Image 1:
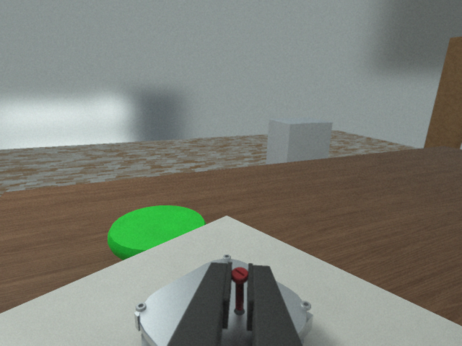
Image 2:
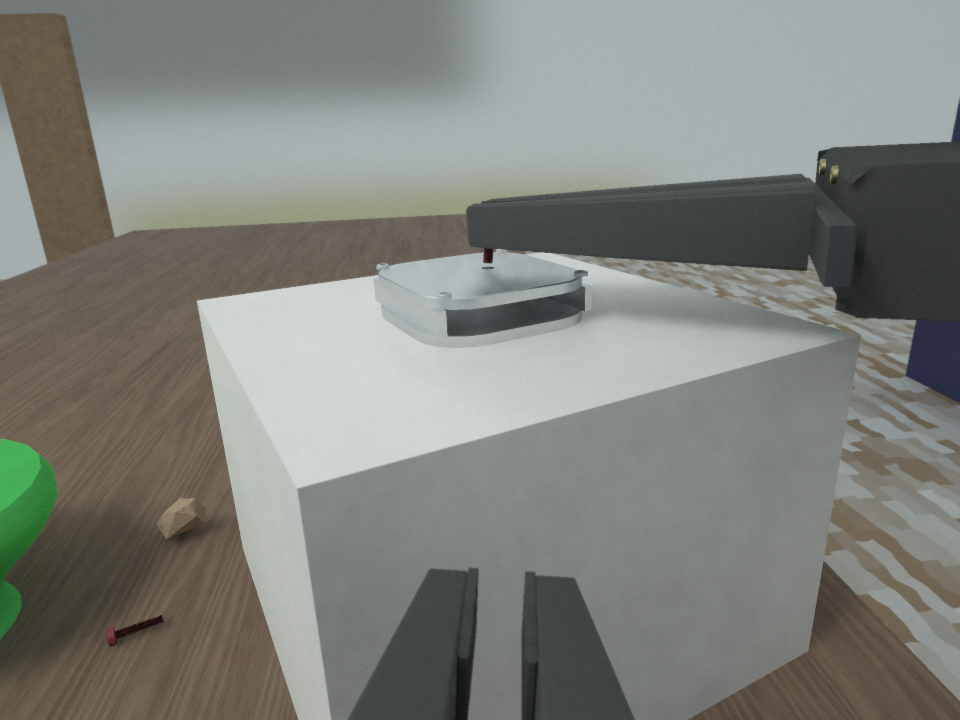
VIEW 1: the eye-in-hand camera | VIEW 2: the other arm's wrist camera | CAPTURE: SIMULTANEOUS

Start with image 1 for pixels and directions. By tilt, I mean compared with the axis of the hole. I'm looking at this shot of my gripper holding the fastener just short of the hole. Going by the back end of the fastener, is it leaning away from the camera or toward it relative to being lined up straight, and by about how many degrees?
Toward the camera, 6.5°
